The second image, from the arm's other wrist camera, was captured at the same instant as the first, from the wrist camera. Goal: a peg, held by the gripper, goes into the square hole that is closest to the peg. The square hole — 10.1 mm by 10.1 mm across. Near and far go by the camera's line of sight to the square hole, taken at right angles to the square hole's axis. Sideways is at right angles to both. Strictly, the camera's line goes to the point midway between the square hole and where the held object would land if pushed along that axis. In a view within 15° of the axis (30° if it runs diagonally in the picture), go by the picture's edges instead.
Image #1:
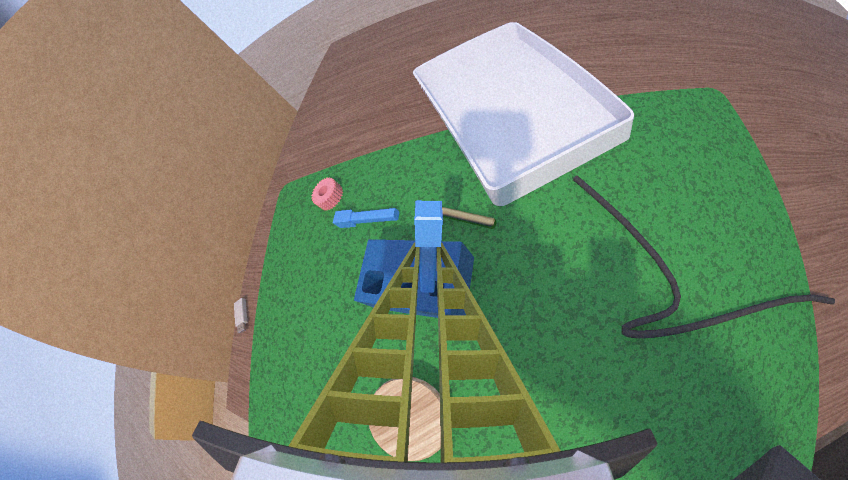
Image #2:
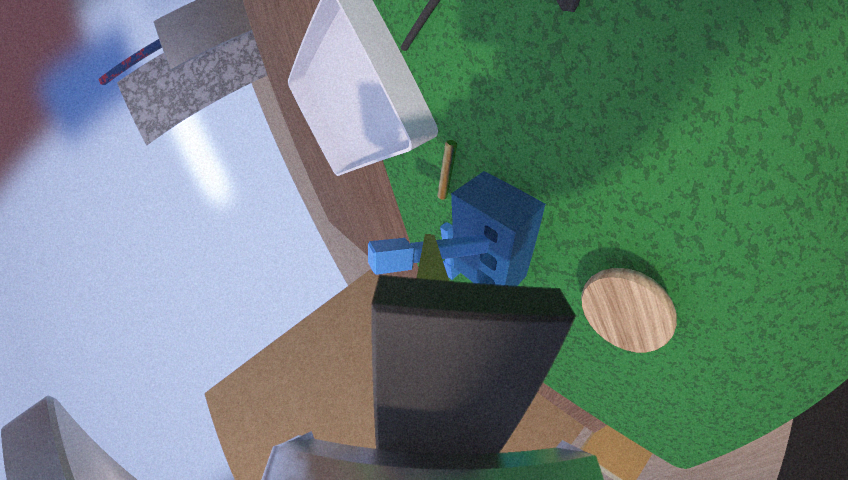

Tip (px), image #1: (427, 286)
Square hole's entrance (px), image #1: (436, 288)
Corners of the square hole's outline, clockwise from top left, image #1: (430, 280), (445, 281), (442, 297), (428, 295)
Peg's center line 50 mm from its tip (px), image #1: (428, 234)
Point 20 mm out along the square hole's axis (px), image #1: (424, 281)
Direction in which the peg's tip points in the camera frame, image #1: [0.00, 0.64, 0.77]
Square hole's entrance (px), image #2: (490, 234)
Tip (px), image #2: (484, 243)
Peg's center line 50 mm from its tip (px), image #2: (404, 253)
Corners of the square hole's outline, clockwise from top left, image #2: (484, 224), (498, 232), (496, 244), (483, 235)
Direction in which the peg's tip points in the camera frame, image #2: [0.91, -0.10, 0.40]
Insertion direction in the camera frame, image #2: [0.73, -0.55, 0.40]
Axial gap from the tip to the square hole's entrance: 5.5 mm
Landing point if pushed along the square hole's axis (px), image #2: (490, 238)
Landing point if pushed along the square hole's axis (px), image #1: (430, 288)
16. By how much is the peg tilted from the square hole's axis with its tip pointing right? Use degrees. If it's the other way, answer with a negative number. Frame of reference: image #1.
-22.5
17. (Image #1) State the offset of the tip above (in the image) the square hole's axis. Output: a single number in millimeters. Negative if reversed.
+0.7
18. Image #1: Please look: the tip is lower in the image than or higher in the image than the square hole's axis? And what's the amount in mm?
Higher, 0.7 mm
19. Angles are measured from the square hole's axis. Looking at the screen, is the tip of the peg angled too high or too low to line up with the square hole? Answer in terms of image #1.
Too low
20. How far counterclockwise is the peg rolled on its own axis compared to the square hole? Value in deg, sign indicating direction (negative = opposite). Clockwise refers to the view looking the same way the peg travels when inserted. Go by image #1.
+13.5
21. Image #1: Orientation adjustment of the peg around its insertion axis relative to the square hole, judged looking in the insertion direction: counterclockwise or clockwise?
clockwise
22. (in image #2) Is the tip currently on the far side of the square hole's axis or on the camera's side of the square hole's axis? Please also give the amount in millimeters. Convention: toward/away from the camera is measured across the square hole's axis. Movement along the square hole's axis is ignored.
Far side, 3.5 mm
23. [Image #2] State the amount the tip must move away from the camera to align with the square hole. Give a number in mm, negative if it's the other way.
-3.5
